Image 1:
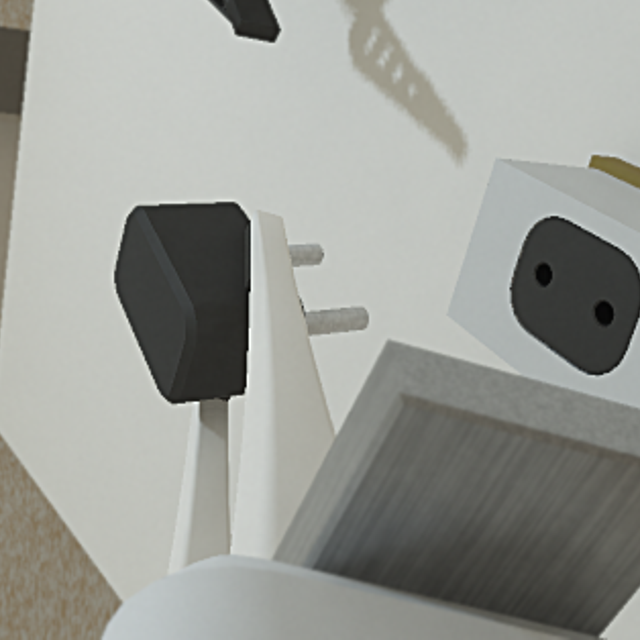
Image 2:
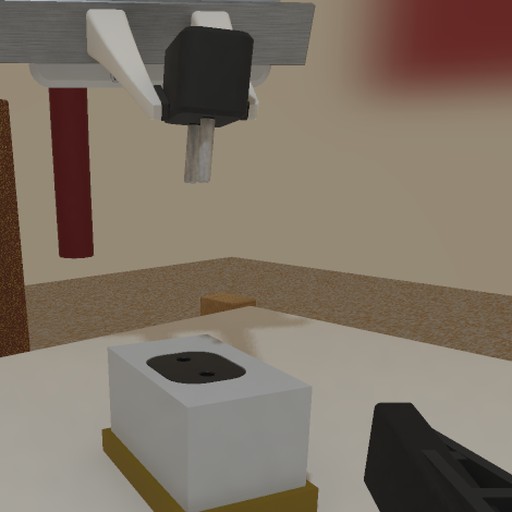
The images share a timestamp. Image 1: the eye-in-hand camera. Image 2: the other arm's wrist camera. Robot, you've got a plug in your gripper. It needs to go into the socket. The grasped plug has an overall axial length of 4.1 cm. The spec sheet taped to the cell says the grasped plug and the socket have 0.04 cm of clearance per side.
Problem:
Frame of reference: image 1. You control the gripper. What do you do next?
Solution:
Tilt the plug's back end 5.4 deg up in the image, pivoting on its tip. Turn it 14.1 deg counterclockwise, as seen from its back end. Shift the plug 0.5 mm down in the image and 0.8 mm toward the camera. Then slide it straight in.
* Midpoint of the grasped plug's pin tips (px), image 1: (341, 284)
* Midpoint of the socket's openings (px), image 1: (571, 293)
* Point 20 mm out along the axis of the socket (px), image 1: (504, 291)
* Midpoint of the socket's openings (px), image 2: (194, 366)
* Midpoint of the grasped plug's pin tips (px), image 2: (196, 182)
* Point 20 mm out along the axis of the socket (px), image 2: (195, 310)
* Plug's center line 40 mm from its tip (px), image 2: (207, 43)
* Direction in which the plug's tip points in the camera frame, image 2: [-0.07, 0.96, 0.29]
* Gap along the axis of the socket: 61.6 mm
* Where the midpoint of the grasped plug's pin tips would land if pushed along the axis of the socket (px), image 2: (195, 367)
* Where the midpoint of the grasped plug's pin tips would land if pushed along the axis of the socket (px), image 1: (568, 290)
